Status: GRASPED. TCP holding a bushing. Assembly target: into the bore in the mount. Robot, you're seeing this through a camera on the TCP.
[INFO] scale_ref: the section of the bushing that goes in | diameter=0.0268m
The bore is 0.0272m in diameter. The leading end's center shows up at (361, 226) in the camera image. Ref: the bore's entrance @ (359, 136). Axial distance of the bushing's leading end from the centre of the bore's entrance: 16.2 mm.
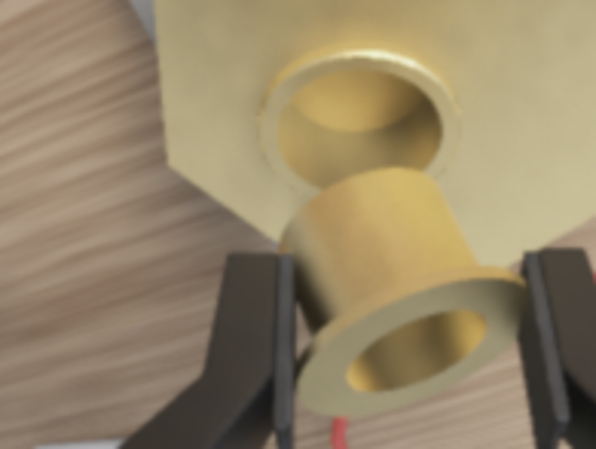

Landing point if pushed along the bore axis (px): (358, 156)
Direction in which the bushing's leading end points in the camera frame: [-0.35, -0.76, 0.54]
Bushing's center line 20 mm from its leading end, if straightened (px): (365, 329)
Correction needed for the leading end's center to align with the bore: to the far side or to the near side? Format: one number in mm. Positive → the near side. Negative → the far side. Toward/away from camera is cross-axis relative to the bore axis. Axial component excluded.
4.5
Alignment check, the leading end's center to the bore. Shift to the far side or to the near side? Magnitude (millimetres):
Near side, 4.5 mm
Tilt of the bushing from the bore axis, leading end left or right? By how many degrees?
Left, 18°
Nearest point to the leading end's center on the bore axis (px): (363, 205)
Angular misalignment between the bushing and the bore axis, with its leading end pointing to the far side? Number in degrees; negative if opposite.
-10
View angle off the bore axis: 40°
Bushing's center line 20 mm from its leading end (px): (410, 334)
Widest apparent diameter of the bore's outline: 166 px
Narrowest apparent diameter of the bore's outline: 126 px
